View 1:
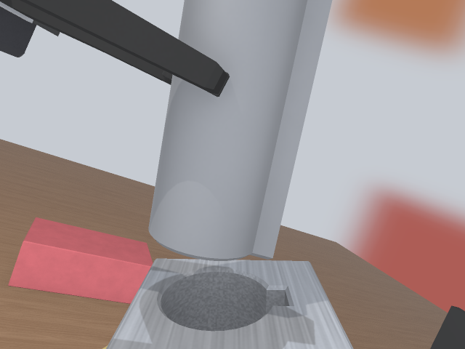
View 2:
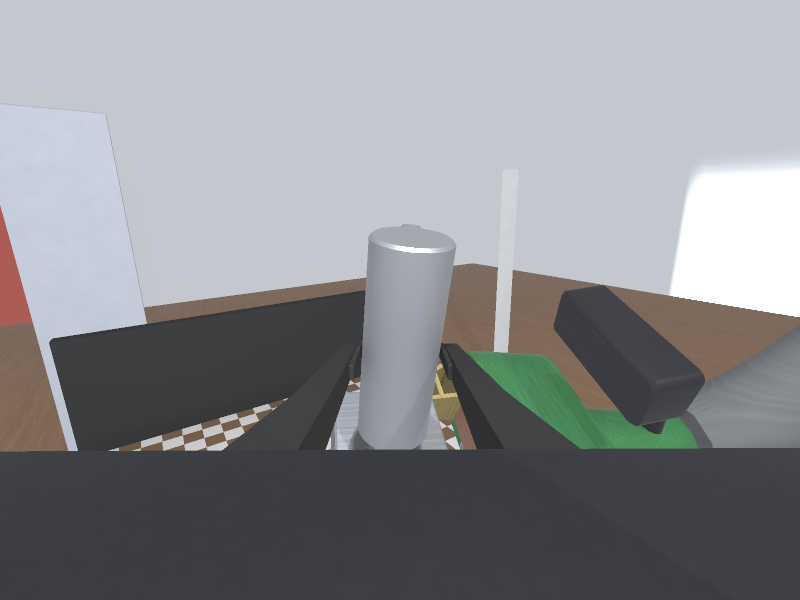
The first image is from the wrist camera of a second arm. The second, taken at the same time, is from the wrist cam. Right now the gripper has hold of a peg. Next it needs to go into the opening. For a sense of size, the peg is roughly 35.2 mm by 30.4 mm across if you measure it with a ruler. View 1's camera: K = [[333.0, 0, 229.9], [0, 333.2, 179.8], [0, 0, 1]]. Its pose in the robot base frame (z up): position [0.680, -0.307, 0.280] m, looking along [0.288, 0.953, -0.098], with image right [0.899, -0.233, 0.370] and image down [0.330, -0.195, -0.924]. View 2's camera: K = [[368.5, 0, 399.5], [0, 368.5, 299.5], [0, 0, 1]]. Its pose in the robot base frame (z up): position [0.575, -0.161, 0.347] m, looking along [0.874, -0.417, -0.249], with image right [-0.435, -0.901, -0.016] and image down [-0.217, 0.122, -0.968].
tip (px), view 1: (202, 238)
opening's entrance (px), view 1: (216, 293)
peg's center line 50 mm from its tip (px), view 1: (237, 54)
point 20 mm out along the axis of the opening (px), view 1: (216, 228)
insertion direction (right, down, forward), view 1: [-0.01, 0.98, 0.20]
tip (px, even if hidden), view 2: (392, 427)
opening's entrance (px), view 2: (387, 442)
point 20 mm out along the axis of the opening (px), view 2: (392, 415)
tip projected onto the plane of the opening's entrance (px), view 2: (387, 450)
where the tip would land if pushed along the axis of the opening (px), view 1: (203, 293)
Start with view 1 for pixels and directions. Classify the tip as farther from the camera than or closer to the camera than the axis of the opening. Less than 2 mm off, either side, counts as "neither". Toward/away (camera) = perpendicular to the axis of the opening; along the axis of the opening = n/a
neither
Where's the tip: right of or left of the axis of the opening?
left
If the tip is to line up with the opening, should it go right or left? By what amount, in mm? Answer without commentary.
right, 4 mm
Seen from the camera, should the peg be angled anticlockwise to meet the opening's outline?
Yes
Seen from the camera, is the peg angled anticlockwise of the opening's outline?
No
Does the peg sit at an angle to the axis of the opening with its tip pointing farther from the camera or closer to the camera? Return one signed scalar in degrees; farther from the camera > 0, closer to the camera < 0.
0
